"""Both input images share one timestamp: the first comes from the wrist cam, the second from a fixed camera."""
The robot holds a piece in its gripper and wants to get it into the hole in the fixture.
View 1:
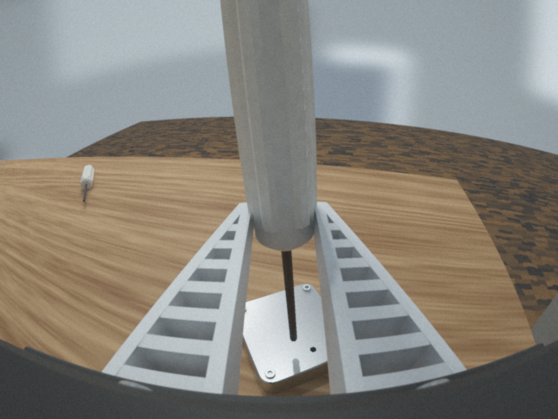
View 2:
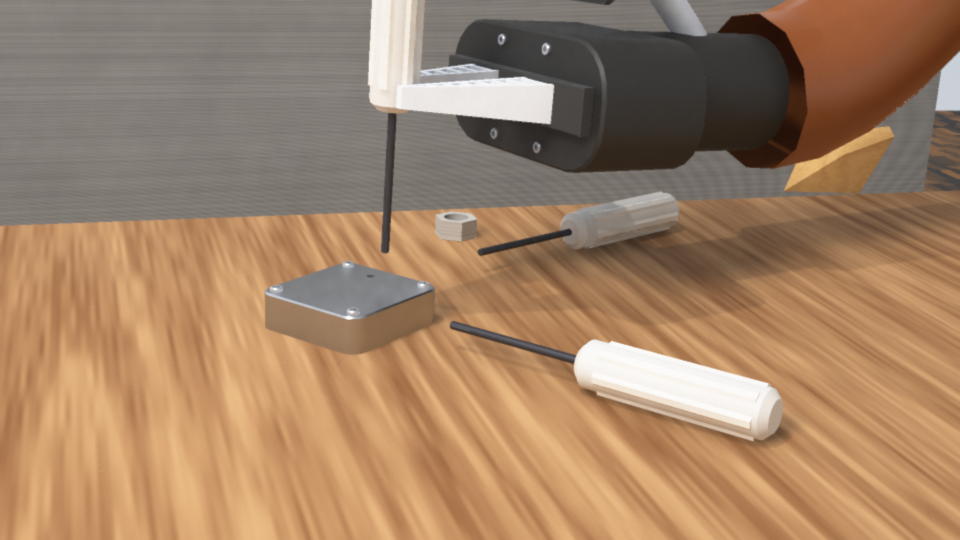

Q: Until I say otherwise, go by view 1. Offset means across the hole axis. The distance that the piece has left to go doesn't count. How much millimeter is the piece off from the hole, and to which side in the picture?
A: 10 mm to the left

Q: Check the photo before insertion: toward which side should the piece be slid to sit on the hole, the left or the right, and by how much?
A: The right, 10 mm

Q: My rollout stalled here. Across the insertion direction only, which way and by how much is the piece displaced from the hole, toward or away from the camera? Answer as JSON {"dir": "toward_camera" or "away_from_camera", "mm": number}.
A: {"dir": "toward_camera", "mm": 2}

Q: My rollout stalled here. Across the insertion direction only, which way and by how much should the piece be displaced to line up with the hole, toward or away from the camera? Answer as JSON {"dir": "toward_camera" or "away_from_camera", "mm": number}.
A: {"dir": "away_from_camera", "mm": 2}

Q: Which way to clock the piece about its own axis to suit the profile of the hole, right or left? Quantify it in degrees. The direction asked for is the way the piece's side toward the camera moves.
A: Can't tell exactly from this view: somewhere between 5° left and 29° right. I'd look again from closer, or from another side.

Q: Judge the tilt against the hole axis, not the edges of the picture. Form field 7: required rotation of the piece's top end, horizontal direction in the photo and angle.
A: Right, 2°

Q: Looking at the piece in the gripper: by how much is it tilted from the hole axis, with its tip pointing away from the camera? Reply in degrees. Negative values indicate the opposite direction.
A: 1
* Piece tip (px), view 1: (293, 339)
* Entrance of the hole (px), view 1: (313, 349)
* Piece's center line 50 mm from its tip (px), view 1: (287, 264)
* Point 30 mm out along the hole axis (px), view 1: (316, 315)
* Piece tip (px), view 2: (384, 252)
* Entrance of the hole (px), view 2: (370, 276)
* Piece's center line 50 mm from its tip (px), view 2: (391, 137)
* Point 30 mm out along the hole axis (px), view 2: (371, 209)
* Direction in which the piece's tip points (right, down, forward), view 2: [-0.07, 0.94, 0.33]
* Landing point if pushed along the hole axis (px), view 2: (384, 282)
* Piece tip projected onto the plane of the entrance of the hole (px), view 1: (293, 352)
